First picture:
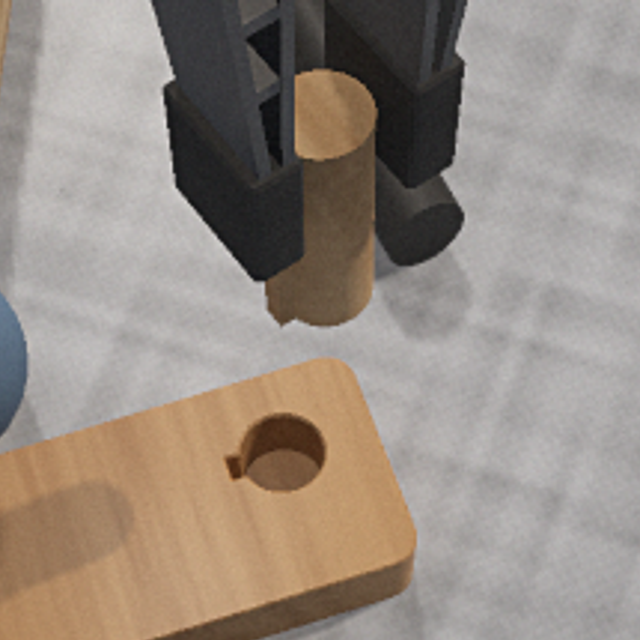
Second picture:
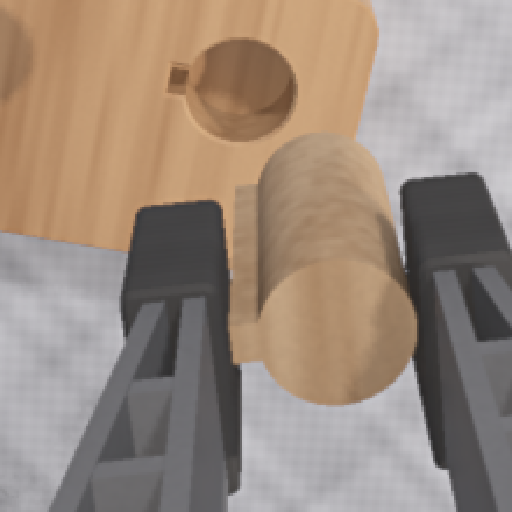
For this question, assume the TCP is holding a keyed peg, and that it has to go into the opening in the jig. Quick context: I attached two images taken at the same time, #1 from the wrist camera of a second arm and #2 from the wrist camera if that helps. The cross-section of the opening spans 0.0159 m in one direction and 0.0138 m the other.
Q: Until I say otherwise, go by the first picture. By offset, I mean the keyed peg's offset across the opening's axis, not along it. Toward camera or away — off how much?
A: 5 mm away from the camera.

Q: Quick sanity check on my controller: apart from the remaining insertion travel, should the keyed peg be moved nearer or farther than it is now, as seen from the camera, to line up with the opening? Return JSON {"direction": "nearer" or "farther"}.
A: {"direction": "nearer"}

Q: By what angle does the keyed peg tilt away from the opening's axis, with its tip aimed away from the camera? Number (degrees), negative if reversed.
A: -1.5

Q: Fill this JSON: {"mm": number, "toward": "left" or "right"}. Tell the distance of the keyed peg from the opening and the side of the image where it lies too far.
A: {"mm": 7, "toward": "right"}

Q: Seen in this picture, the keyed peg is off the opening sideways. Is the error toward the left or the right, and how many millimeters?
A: Toward the right, 7 mm

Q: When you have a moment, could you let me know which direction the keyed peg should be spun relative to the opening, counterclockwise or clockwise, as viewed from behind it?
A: Clockwise
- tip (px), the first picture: (325, 286)
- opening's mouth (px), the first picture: (281, 452)
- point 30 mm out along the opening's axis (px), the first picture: (276, 342)
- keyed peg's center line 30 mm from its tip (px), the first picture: (320, 126)
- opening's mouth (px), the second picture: (239, 92)
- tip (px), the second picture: (321, 192)
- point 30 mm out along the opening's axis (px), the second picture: (237, 185)
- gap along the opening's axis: 35 mm
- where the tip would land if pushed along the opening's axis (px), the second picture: (309, 83)
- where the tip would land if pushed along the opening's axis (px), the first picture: (325, 422)

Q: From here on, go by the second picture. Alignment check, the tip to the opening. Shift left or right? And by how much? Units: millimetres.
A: left, 9 mm
